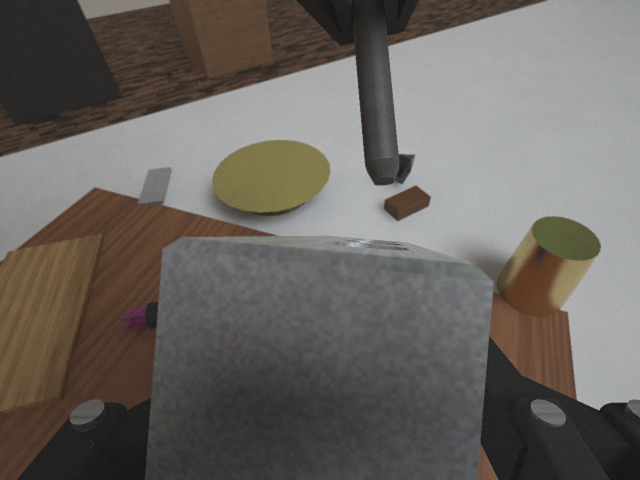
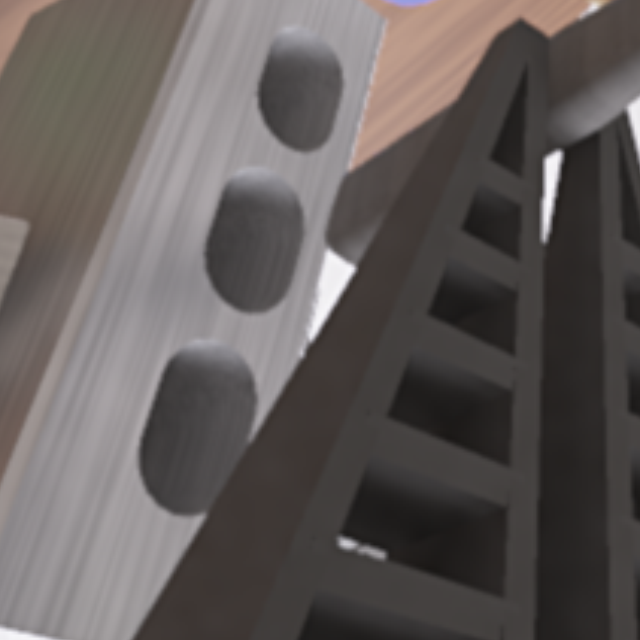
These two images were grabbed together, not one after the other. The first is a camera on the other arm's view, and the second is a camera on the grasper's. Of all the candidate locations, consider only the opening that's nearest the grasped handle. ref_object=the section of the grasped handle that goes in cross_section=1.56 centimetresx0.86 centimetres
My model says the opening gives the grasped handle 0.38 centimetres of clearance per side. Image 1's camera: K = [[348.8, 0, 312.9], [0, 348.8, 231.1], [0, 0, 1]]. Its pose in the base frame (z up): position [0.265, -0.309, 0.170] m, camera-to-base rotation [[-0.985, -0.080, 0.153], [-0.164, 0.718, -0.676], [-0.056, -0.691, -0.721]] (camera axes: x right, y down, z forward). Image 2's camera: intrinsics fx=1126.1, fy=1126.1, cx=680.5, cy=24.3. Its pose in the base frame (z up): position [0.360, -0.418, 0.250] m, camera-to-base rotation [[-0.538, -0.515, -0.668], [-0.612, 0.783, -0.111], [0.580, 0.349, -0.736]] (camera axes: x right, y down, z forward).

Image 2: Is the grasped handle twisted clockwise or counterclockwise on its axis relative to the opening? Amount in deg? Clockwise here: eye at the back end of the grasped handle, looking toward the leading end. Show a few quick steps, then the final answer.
Across its leading end, its midline runs from (327, 220) to (357, 235)
Matched to the opening, that would run from (327, 221) to (357, 234)
So it's rolled about 2° clockwise
=> clockwise, 2°
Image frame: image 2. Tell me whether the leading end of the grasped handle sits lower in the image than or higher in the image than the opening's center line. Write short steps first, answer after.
Leading end at (342, 228), opening at (257, 238)
Gap along the axis ≈ 16.2 mm
Pushed straight in, it lands at (266, 254)
Its miss has a component of 18.3 px down in the image
Scale that way ≈ 6.62 px/mm
Offset = 18.3 / 6.62 = 2.8 mm
=> lower
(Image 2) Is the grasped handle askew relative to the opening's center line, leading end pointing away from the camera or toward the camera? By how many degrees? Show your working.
If it were straight, the grasped handle would be seen about 46° from end-on
It's seen about 42° from end-on
Its back end leans 46 - 42 = 4° toward the camera, so its leading end points away from the camera
=> away, 4°
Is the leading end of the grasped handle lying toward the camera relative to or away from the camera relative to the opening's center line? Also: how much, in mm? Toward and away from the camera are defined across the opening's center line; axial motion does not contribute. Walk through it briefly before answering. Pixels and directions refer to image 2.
Image 2: leading end at (342, 228), opening at (257, 238)
Image 1: leading end at (383, 181), opening at (370, 242)
Let g be the gap along the axis, d the offset away from image 2's camera, and s the offset downward in image 2
s ≈ 2.8 mm
In image 2 it looks 11.3 mm out along the axis: 0.67 g + 0.74 d - 0.01 s = 11.3
In image 1 it looks 16.2 mm out along the axis: 1.0 g + 0.01 d - 0.02 s = 16.2
Solving: g = 16.3 mm, d = 0.6 mm
=> away, 0.6 mm
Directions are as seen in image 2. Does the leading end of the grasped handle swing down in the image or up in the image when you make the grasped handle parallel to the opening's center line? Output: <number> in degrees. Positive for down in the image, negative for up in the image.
-9
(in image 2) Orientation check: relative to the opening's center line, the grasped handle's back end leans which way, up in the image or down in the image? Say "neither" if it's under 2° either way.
up
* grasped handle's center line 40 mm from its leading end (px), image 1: (370, 38)
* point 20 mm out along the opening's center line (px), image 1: (376, 168)
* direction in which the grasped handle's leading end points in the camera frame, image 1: [0.07, 0.99, -0.09]
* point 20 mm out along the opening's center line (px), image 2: (352, 204)
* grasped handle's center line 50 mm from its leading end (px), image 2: (583, 75)
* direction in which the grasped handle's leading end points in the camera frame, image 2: [-0.74, 0.47, 0.48]
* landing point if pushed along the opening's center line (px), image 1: (378, 243)
